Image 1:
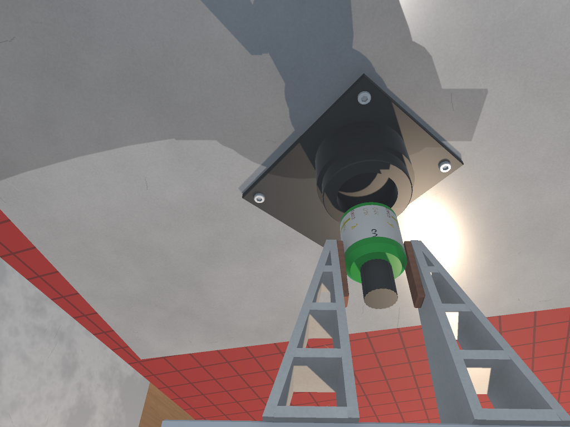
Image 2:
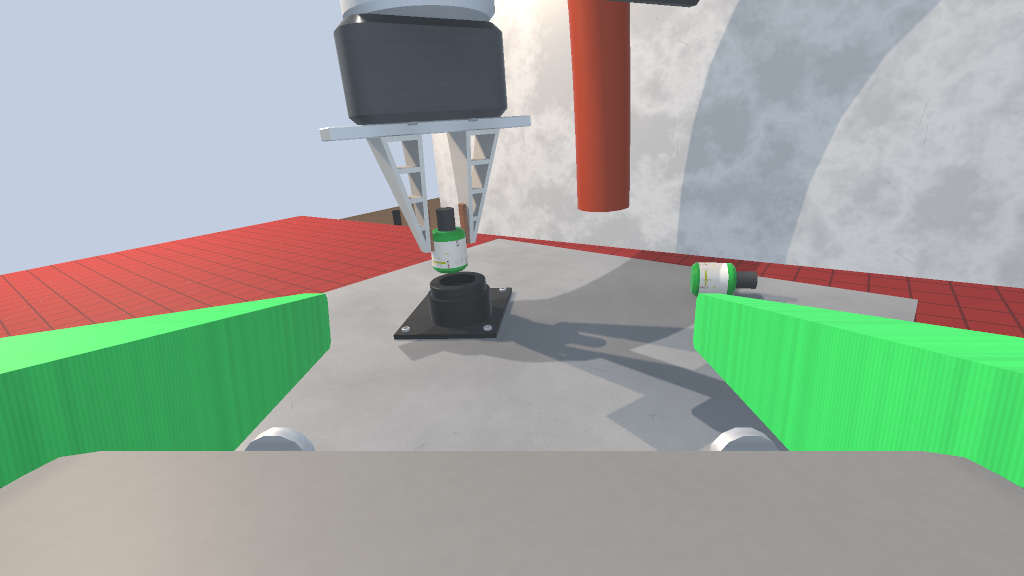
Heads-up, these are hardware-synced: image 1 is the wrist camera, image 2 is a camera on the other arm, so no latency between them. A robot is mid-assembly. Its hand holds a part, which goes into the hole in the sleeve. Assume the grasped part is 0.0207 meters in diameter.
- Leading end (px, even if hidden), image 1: [367, 220]
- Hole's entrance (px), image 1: [367, 196]
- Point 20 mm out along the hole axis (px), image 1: [374, 235]
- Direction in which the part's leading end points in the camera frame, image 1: [0.03, -0.67, 0.74]
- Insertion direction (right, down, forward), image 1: [0.02, -0.68, 0.73]
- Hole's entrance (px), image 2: [457, 279]
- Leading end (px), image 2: [450, 269]
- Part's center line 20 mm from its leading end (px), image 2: [447, 236]
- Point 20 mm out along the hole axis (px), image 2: [453, 246]
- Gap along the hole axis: 5.2 mm
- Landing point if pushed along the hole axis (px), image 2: [451, 277]
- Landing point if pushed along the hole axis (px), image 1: [365, 210]

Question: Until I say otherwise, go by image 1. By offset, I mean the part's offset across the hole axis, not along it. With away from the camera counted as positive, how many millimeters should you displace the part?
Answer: -6.7 mm

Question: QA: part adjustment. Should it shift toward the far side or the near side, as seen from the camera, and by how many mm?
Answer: Near side, 6.7 mm

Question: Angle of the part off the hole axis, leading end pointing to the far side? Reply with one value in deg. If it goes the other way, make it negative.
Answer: 1.1

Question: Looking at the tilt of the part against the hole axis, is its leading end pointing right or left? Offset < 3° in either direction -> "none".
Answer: none
